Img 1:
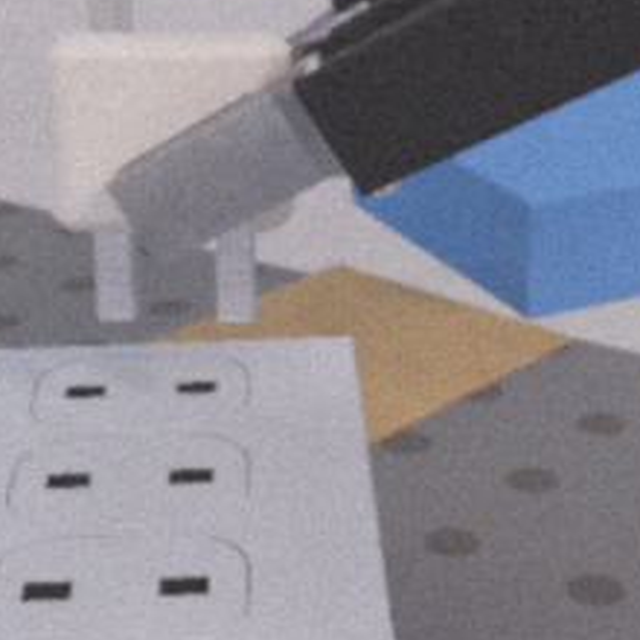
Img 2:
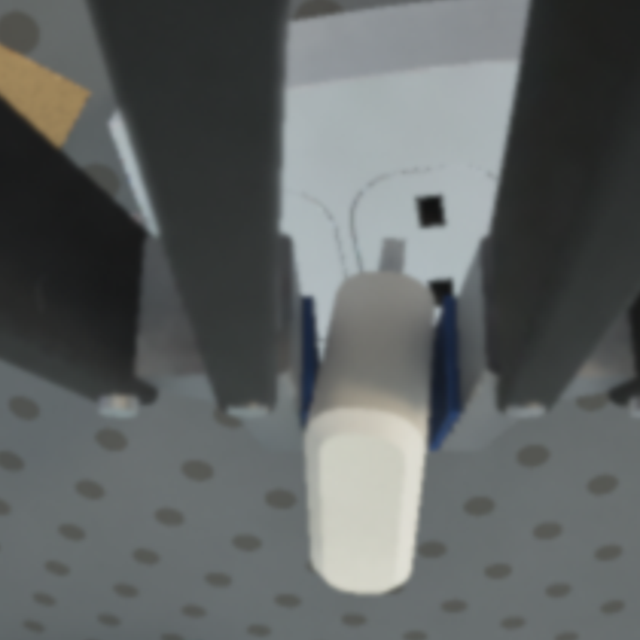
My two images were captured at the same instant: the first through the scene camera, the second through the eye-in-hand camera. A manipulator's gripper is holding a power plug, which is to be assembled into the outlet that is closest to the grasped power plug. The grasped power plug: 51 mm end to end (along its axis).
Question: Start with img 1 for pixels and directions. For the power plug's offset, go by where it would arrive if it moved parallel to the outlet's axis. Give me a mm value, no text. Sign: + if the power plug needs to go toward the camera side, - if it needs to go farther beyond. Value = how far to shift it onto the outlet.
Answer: 8
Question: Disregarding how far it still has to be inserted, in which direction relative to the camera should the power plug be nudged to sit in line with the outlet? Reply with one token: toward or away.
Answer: toward
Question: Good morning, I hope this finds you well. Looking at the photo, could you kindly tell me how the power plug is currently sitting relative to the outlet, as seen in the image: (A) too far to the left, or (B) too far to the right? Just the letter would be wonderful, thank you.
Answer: B
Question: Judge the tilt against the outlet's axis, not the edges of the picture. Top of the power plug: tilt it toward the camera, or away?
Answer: Toward
